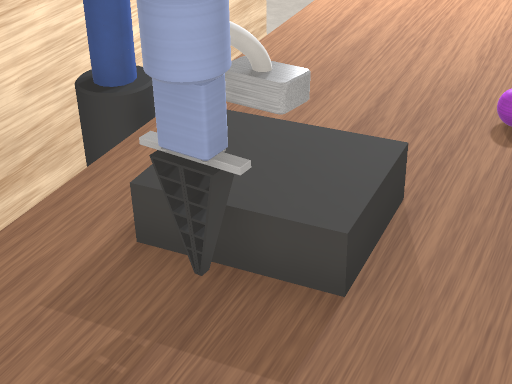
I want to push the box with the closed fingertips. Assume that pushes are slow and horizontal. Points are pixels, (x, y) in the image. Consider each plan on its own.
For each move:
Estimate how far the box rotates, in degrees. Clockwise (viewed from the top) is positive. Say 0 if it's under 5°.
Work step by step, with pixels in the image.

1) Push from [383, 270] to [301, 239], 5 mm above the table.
Center of mass: [274, 191]
Looking along the push, its line passes 19 mm left of the center of mass.
Pushing on the left turns it clockwise.
Answer: 11

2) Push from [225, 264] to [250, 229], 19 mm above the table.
Center of mass: [274, 191]
Looking along the push, its line passes 2 mm left of the center of mass.
That leaves almost no lever to turn it.
Answer: 0

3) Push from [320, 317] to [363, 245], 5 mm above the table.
Center of mass: [274, 191]
Looking along the push, its line passes 82 mm right of the center of mass.
Pushing on the right turns it counterclockwise.
Answer: -25

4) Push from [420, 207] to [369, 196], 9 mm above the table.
Center of mass: [274, 191]
Looking along the push, its line passes 53 mm right of the center of mass.
Pushing on the right turns it counterclockwise.
Answer: -9

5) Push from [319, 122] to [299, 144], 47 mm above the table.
Center of mass: [274, 191]
Looking along the push, its line passes 1 mm left of the center of mass.
That leaves almost no lever to turn it.
Answer: 0
